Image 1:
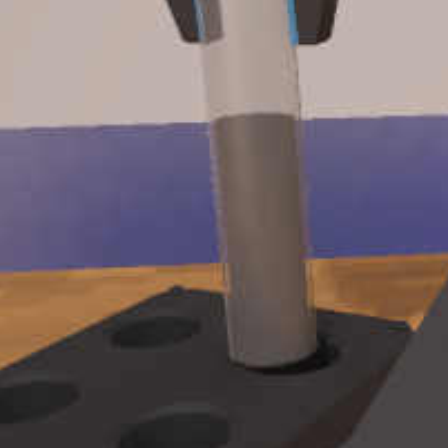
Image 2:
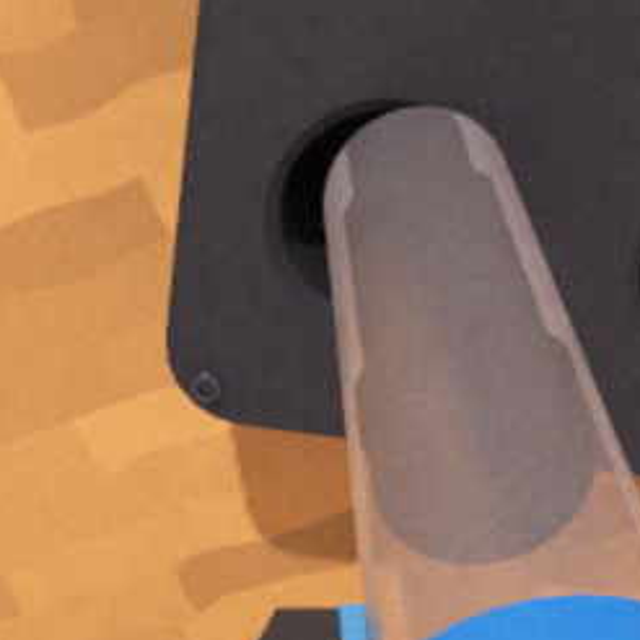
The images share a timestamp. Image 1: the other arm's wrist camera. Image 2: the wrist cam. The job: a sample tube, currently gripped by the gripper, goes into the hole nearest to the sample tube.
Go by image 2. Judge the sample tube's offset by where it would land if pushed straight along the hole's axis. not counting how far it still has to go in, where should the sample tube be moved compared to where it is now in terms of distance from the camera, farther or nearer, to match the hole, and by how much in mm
farther, 1 mm
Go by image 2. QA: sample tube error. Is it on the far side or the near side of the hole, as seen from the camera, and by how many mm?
Near side, 1 mm
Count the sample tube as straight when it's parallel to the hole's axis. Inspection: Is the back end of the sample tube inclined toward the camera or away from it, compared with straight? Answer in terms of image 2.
The back end is inclined 2° away from the camera.
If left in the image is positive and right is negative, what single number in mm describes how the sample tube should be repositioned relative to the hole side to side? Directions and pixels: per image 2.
+4 mm
